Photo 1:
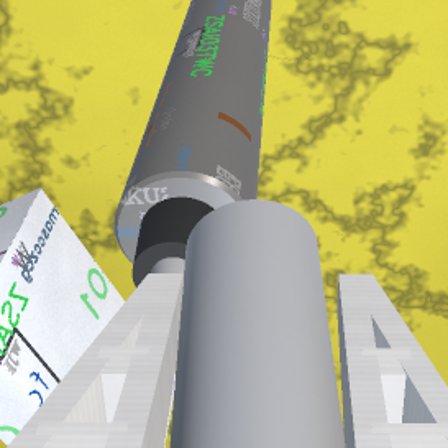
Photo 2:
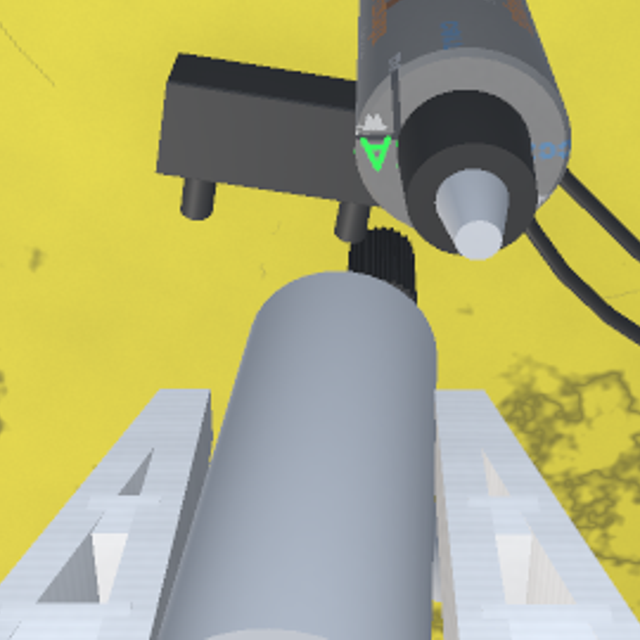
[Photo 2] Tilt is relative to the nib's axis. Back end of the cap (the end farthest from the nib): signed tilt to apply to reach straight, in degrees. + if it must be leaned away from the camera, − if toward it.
4°

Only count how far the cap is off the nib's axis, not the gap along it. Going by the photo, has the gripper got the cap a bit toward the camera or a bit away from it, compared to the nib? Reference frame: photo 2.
A bit away from the camera, 8.7 mm.

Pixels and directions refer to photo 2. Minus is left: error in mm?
-10.5 mm

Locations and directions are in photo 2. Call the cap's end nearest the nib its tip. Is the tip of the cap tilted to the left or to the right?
The tip is tilted to the right.

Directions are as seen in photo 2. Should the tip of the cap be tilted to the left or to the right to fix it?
The tip should be tilted to the left.
